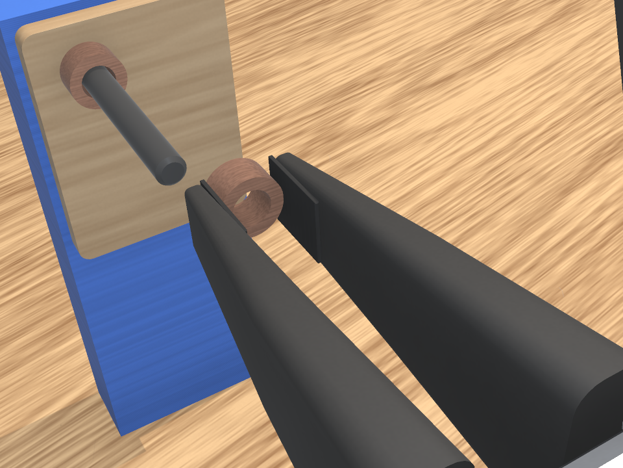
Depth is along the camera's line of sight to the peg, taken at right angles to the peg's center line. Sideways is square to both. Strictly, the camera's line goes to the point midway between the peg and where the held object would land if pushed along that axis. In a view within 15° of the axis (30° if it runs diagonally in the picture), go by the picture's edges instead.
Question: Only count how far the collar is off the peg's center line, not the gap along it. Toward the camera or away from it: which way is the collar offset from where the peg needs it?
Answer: Away

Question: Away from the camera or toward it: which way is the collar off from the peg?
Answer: away

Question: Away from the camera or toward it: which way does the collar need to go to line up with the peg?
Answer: toward

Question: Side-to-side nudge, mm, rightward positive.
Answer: -8.7 mm
